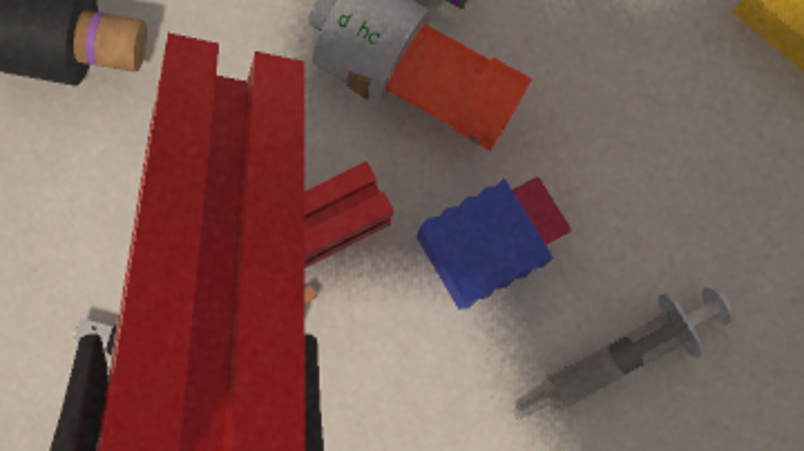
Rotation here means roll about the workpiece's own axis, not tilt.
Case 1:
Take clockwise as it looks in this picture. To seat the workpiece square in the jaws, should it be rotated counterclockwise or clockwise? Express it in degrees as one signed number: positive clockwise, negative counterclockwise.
-15

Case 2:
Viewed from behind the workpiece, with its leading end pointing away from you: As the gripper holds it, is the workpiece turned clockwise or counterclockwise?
clockwise
